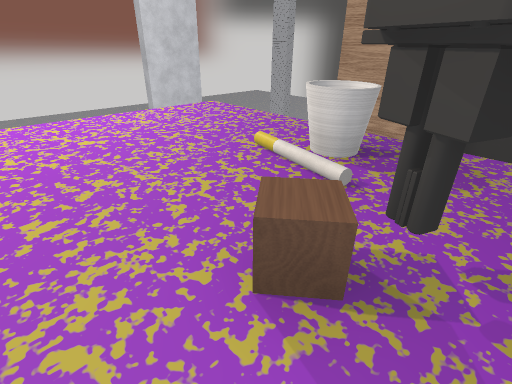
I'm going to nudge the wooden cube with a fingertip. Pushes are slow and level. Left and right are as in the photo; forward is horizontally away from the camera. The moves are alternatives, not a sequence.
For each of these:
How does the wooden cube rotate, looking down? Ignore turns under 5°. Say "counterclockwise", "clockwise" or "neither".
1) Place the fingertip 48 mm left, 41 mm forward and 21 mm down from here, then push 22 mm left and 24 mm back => counterclockwise
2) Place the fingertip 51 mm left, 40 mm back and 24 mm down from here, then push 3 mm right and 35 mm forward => counterclockwise
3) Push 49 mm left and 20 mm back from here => clockwise
